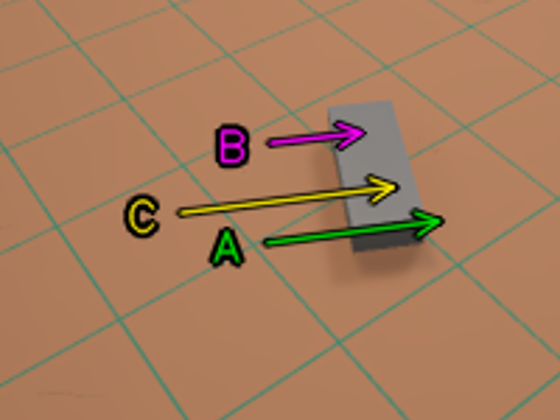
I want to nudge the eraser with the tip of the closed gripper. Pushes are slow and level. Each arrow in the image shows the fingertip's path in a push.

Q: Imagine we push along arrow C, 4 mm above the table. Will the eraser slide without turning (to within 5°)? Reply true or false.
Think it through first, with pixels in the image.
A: The push goes from [180, 212] to [393, 187].
In the image, it goes mostly right.
The center of mass is at [373, 171].
The push's line passes below the center of mass.
Pushing right, below the center of mass, turns it counterclockwise.
Answer: false
